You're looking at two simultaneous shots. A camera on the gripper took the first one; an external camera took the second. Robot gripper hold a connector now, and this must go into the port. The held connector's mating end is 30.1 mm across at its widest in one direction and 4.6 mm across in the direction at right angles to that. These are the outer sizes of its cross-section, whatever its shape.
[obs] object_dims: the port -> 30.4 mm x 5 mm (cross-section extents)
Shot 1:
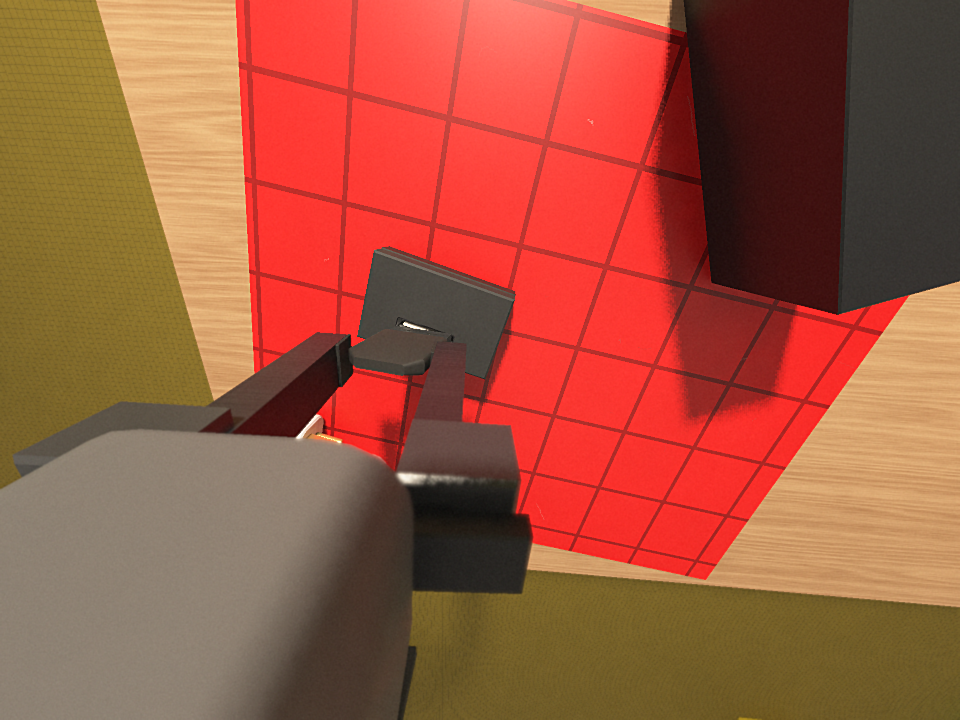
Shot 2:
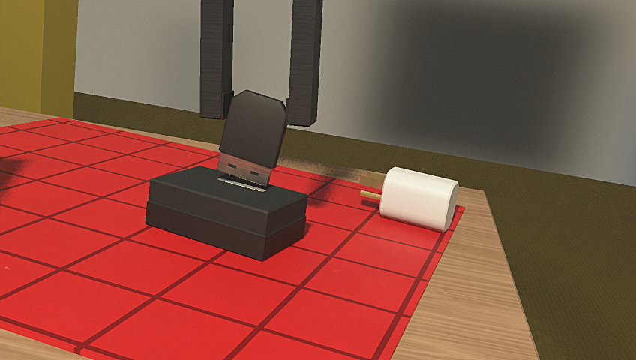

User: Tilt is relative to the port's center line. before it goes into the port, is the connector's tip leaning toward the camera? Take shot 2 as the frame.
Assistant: no

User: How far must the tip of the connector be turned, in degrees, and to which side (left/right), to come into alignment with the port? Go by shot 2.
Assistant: 8 degrees, right
